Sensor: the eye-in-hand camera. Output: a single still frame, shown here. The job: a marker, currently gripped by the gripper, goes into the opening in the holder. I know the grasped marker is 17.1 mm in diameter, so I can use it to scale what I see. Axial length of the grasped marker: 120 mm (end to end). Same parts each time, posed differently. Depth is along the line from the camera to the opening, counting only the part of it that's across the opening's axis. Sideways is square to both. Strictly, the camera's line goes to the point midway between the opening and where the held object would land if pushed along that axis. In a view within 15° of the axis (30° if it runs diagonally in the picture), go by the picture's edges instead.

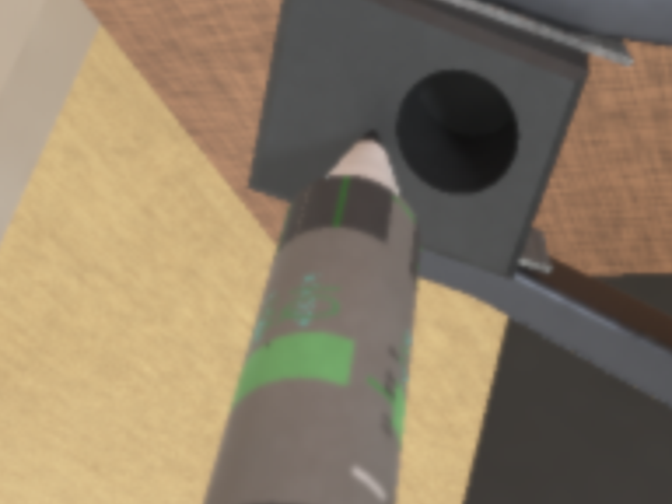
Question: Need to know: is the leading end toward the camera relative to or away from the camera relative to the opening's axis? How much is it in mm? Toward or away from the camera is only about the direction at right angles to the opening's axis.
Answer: 5.0 mm away

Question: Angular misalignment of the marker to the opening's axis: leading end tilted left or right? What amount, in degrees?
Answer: 5° left

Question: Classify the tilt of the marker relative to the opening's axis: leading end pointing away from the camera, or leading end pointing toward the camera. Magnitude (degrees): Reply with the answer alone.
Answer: 4° toward

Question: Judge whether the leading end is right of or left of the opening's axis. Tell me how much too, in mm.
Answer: 11.2 mm left

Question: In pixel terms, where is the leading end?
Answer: (373, 135)

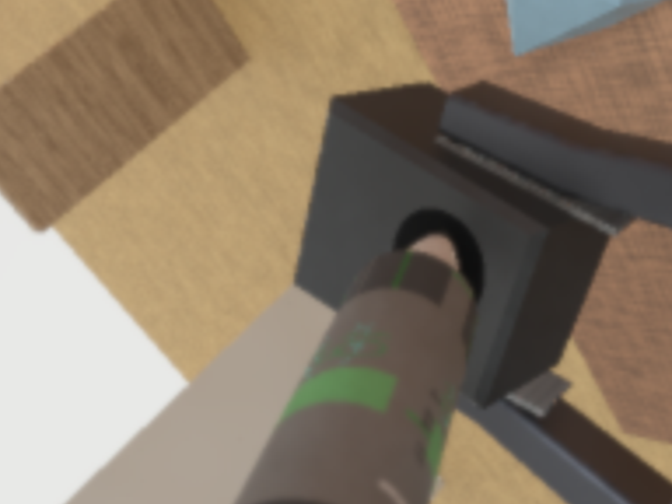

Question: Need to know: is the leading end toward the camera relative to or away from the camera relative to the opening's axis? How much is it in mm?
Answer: 4.1 mm toward

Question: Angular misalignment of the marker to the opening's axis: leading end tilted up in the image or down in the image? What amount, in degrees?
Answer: 16° up

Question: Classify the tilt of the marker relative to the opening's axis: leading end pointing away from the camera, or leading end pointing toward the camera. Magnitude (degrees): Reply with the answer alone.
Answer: 23° away

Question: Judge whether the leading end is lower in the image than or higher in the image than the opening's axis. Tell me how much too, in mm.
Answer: 4.1 mm higher

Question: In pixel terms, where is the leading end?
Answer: (443, 235)

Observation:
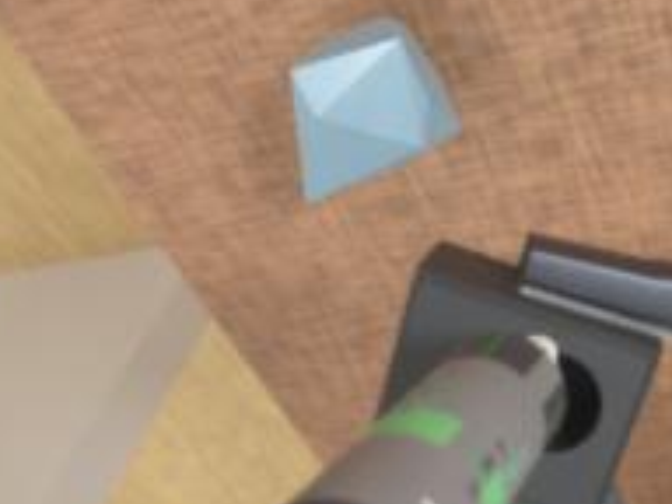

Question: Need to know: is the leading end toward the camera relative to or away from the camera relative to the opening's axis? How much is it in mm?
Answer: 11.6 mm toward

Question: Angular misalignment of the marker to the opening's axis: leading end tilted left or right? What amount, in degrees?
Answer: 9° right

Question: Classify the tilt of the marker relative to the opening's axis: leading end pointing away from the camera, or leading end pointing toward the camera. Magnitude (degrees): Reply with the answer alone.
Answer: 2° toward

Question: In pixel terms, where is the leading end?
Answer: (550, 339)

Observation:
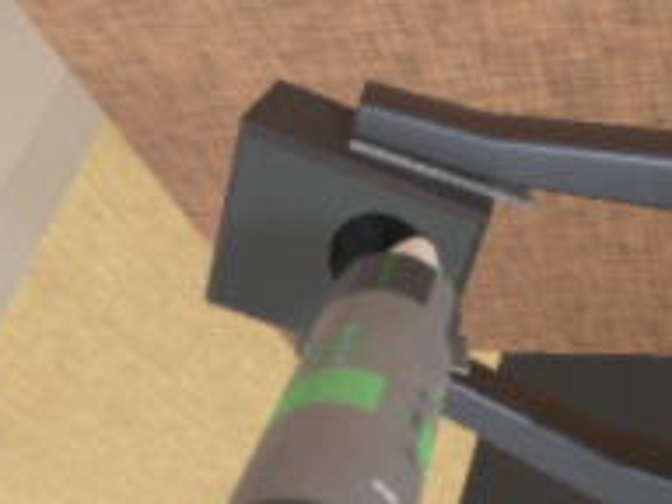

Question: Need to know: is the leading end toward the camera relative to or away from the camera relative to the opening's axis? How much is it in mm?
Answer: 13.6 mm toward

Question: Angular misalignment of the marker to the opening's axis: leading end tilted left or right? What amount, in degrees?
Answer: 0°

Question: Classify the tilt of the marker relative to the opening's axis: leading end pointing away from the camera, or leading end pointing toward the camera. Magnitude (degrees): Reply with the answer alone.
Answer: 1° away

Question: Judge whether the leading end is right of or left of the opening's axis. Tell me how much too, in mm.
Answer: 4.9 mm right

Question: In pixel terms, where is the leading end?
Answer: (424, 237)

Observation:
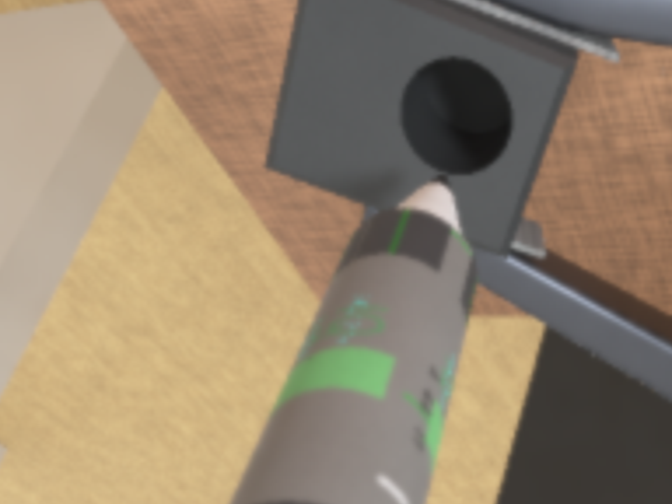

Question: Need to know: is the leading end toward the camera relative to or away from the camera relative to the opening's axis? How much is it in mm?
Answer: 4.7 mm away

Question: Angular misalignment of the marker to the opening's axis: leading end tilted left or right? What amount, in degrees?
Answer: 2° left

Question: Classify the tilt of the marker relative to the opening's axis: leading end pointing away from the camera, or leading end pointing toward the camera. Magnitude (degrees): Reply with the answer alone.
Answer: 5° toward

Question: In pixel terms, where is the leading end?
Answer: (442, 179)

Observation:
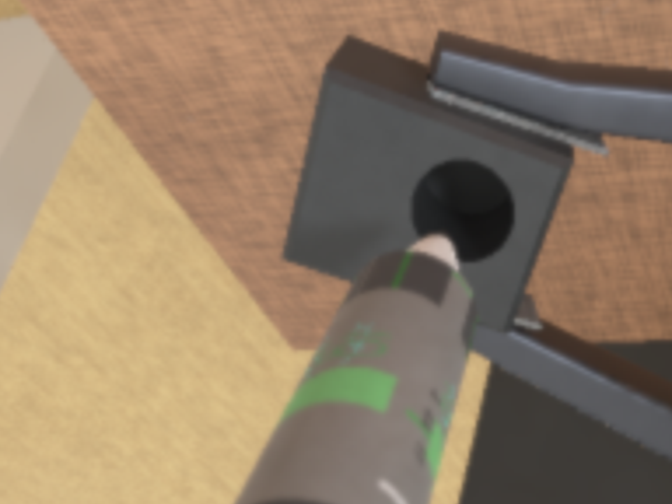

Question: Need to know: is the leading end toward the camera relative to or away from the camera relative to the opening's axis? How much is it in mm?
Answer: 2.5 mm toward

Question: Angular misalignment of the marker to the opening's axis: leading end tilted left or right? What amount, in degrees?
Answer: 4° right

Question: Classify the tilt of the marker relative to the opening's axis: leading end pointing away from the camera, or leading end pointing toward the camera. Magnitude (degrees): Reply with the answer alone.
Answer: 1° toward

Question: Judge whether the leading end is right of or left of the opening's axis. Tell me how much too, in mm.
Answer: 2.4 mm left

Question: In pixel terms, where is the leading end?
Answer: (443, 235)

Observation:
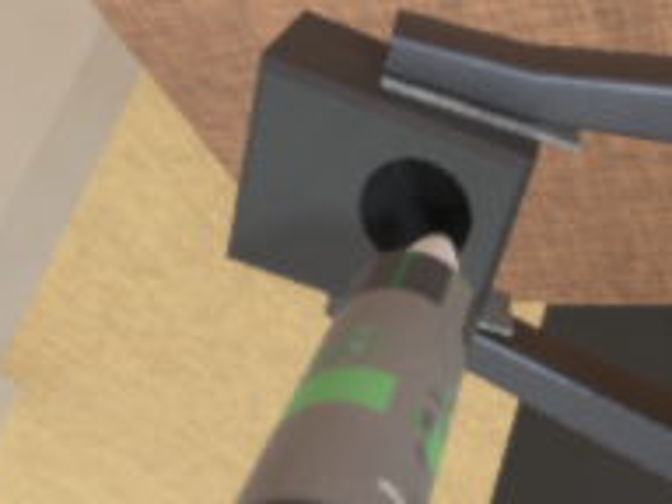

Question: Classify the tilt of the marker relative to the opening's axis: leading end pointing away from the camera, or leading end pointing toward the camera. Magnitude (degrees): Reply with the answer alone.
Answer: 4° away

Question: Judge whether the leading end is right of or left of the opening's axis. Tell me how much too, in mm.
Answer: 5.1 mm right

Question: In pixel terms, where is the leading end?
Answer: (443, 235)

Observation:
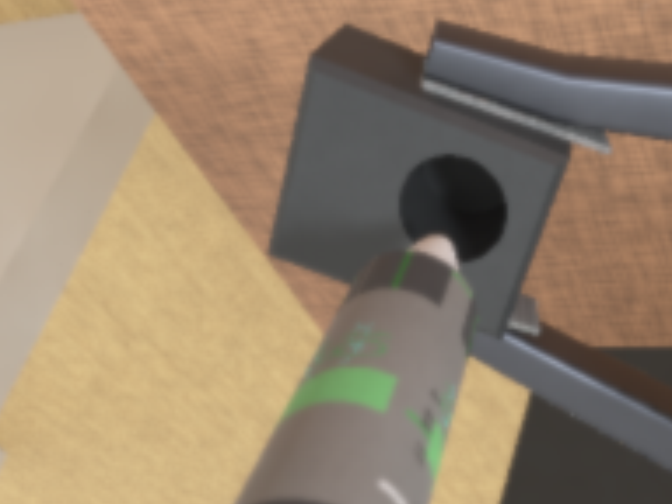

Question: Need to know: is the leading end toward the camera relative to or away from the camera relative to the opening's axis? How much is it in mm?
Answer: 0.0 mm

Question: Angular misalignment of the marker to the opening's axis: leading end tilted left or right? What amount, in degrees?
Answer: 0°

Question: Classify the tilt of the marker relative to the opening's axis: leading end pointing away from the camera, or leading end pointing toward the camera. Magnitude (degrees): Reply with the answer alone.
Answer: 0°

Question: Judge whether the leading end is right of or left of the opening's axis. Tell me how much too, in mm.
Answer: 0.0 mm

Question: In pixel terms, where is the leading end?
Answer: (443, 235)
